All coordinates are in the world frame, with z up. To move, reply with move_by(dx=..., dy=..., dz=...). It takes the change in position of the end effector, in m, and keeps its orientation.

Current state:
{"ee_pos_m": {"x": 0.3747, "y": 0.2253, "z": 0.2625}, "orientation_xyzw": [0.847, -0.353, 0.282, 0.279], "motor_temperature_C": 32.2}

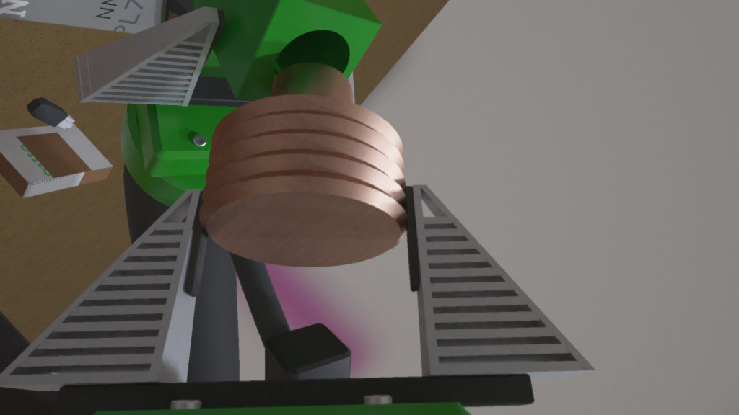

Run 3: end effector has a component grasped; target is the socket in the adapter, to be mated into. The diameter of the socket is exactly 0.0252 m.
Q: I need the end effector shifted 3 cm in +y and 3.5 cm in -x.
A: move_by(dx=-0.0350, dy=0.0300, dz=0.0000)

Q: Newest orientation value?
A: [0.847, -0.353, 0.282, 0.279]
